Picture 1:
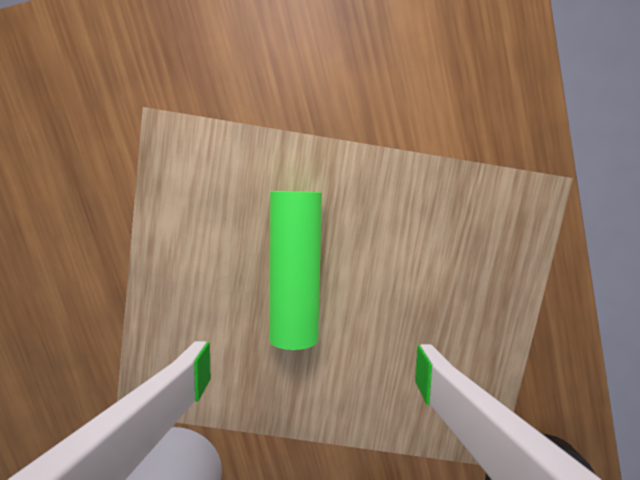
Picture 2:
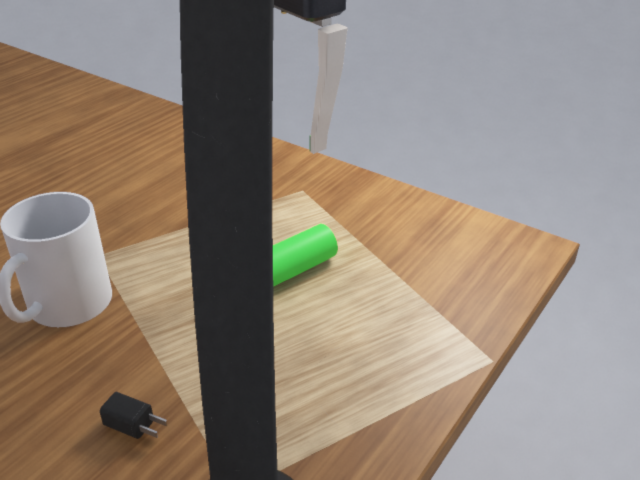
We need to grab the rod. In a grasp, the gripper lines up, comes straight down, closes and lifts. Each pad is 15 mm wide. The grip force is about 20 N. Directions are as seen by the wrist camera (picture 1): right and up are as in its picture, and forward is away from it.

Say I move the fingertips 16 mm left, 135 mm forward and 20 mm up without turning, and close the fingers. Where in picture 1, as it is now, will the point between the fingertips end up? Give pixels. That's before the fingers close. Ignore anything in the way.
(294, 273)

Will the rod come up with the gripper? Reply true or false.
false
